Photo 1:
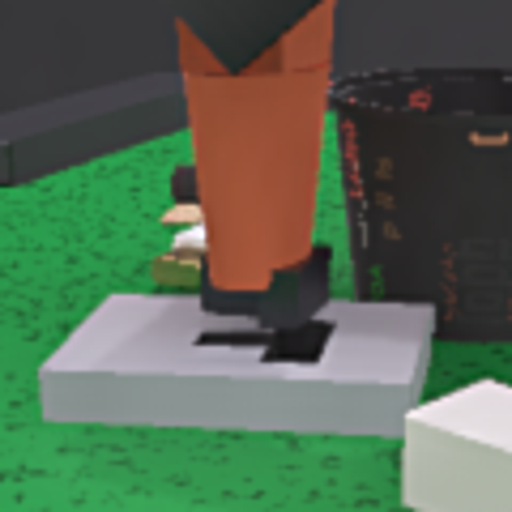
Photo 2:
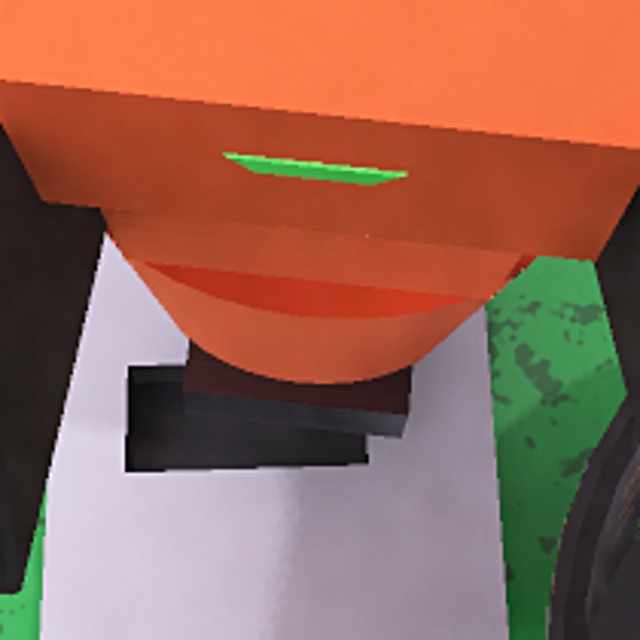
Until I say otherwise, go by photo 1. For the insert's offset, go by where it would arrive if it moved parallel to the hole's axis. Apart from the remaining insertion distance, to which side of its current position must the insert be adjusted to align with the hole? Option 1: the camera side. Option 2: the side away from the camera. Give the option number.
1
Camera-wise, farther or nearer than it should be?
Farther
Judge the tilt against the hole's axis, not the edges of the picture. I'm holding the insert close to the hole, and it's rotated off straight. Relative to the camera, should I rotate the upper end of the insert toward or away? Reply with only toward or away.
toward
